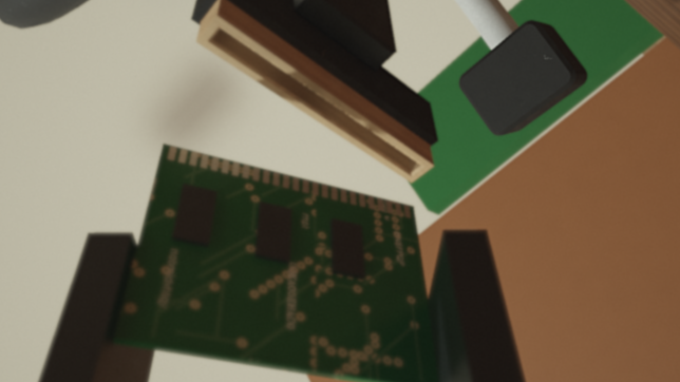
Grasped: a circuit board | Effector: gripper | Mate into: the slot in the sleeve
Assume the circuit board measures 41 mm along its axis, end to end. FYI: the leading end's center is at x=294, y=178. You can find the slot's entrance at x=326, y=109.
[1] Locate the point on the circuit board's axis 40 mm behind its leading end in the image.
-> x=288, y=360
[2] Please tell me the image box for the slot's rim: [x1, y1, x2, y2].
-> [210, 29, 421, 174]
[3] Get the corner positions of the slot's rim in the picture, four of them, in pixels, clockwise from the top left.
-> x=220, y=29, x=421, y=166, x=411, y=174, x=210, y=40
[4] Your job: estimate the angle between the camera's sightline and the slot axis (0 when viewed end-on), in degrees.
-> 37.9 degrees
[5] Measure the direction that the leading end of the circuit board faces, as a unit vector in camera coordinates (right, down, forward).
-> [-0.02, -0.74, 0.68]
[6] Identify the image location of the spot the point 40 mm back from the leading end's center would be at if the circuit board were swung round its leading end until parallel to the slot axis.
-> x=288, y=359
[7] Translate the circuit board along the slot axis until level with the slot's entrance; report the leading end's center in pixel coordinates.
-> x=295, y=137
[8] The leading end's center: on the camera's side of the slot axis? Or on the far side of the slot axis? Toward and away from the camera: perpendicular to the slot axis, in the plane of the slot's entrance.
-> Far side
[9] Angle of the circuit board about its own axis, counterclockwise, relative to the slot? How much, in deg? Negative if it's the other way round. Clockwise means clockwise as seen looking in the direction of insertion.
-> 20.3
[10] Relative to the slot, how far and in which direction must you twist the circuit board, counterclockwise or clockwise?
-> Twist it 20.3° clockwise.
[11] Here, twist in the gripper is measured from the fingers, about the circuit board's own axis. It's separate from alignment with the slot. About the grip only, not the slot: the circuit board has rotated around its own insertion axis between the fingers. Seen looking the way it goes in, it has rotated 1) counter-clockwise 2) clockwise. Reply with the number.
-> 2
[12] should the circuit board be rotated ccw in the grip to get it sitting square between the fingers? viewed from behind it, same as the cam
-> yes
